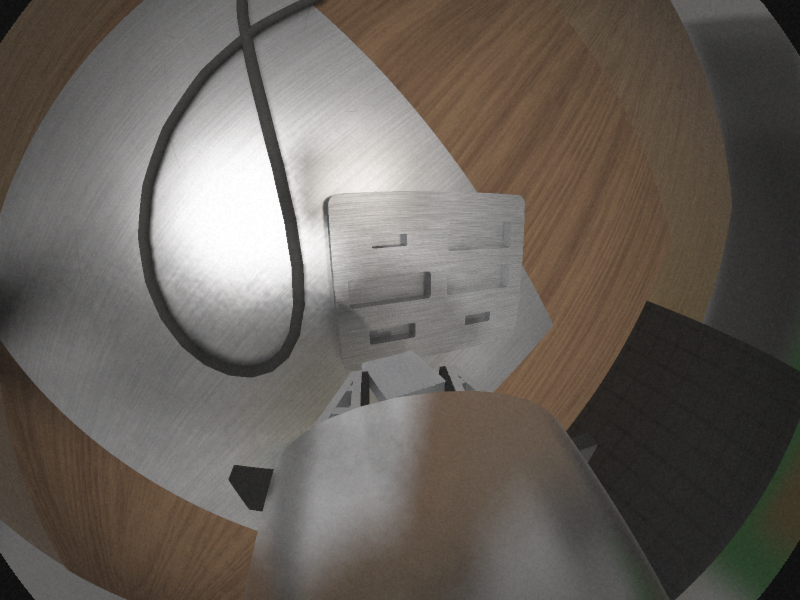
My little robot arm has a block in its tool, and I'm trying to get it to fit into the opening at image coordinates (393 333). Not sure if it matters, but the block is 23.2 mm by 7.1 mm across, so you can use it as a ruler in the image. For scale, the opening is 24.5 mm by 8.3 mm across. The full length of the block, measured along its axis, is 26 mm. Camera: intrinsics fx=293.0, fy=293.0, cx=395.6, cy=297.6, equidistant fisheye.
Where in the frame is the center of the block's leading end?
[388, 363]
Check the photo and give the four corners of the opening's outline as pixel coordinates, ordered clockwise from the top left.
[369, 330], [415, 322], [415, 337], [370, 345]
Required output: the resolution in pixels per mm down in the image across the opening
1.8
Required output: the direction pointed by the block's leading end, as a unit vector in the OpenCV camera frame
[-0.42, -0.28, 0.86]
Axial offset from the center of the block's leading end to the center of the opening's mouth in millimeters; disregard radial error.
27.4 mm
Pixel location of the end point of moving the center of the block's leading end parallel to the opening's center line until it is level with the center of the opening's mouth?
[371, 337]
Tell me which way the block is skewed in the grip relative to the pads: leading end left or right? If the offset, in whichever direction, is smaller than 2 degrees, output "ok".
Left
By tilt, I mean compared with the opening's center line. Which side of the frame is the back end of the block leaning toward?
Right
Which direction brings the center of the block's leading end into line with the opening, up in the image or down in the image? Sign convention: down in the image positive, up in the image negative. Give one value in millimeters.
-0.2
